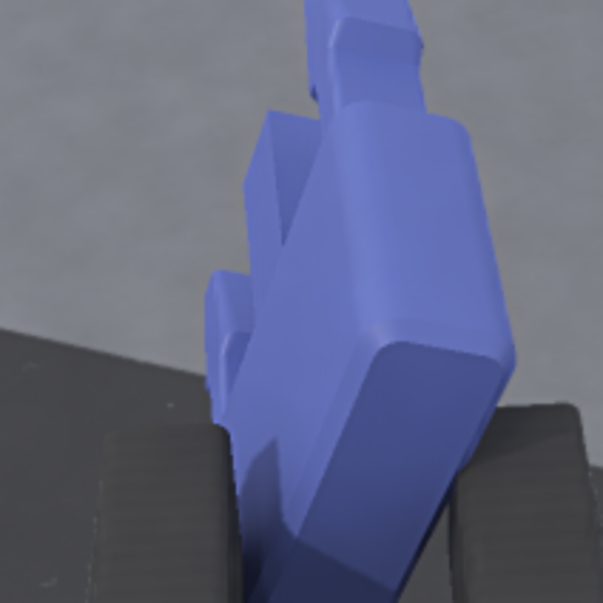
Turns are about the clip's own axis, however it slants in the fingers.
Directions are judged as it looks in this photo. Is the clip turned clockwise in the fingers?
yes
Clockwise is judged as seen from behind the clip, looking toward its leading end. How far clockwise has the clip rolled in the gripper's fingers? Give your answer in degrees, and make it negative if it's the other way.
20
